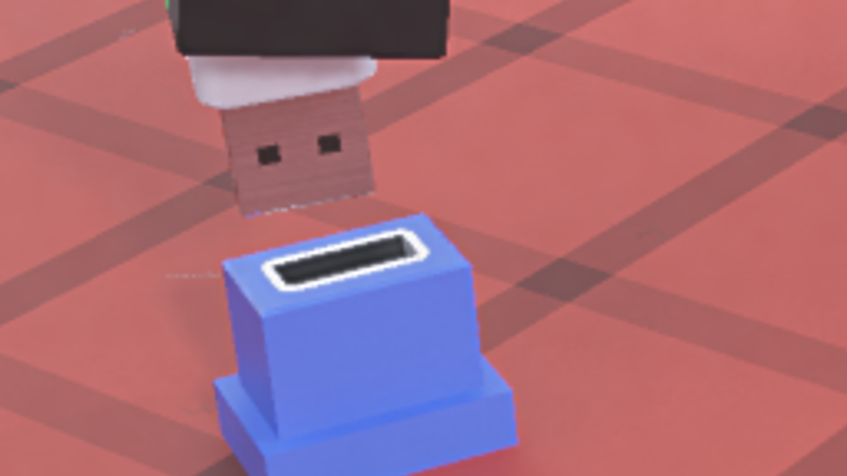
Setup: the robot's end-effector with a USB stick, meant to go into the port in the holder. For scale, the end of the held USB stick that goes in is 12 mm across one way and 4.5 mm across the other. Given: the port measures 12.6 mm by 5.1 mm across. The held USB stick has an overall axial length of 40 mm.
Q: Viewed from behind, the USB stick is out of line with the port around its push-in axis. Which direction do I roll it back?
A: Counterclockwise

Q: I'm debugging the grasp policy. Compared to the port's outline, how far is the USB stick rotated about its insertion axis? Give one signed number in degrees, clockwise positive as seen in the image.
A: 11°

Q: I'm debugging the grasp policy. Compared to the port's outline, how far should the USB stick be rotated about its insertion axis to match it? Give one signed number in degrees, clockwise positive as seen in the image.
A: -11°

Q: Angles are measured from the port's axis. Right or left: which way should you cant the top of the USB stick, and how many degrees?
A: Right, 2 degrees

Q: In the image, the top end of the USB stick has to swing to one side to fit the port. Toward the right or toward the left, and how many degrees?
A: Toward the right, 2°

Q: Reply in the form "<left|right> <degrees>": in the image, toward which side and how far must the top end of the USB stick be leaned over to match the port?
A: right 2

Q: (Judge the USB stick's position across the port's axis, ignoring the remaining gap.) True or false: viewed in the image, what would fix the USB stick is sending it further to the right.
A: True
